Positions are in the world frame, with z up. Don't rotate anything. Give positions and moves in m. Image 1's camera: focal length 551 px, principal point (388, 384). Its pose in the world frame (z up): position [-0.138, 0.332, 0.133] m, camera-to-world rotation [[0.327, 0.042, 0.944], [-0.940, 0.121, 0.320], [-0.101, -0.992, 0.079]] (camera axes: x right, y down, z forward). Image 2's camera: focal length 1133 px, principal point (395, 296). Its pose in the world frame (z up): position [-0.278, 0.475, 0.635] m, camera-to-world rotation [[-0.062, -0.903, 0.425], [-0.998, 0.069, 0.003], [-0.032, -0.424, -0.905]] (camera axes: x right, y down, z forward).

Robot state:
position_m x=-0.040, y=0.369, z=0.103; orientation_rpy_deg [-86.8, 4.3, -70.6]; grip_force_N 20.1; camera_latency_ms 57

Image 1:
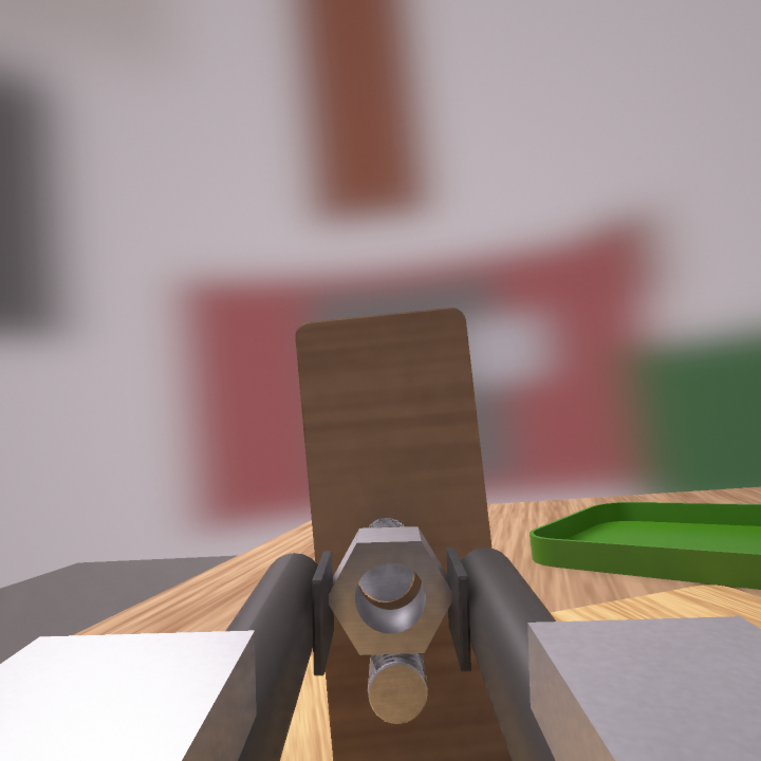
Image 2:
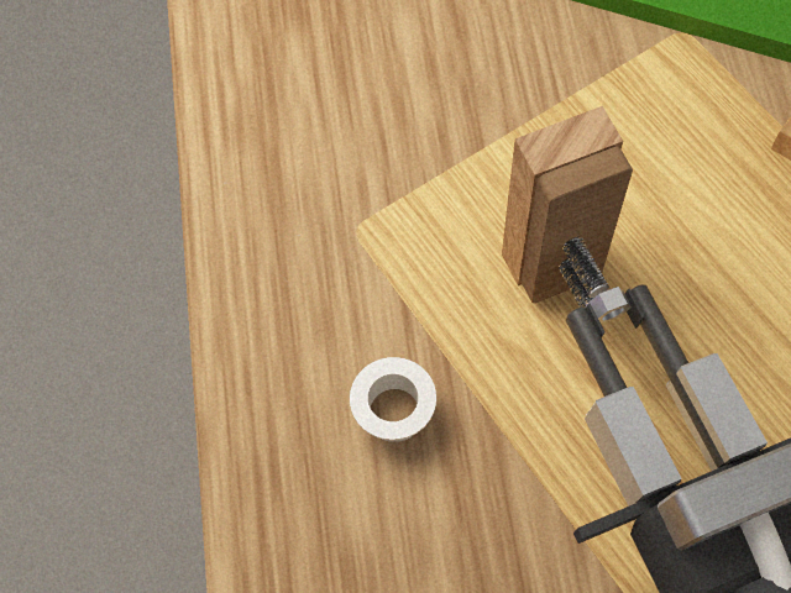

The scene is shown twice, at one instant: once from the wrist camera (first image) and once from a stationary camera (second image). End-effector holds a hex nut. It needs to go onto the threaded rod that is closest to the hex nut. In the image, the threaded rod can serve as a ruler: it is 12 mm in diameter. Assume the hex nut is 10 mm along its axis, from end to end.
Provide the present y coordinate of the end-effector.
0.369
